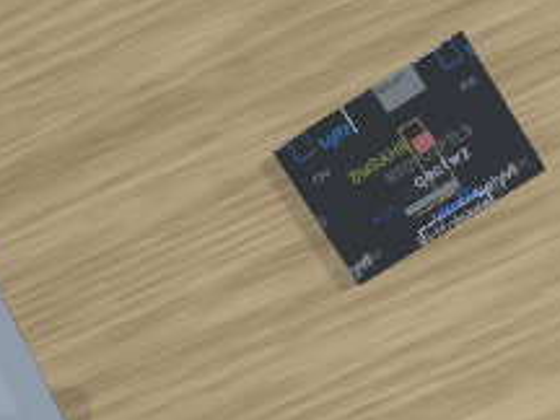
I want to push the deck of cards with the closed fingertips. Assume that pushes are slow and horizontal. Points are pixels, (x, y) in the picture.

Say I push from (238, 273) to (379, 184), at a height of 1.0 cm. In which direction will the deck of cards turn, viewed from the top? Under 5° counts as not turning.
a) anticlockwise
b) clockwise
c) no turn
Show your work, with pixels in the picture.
In the picture, it goes mostly right.
The center of mass is at (412, 161).
The push's line passes through the center of mass.
Pushing right, through the center of mass, slides it with almost no turn.
Answer: c
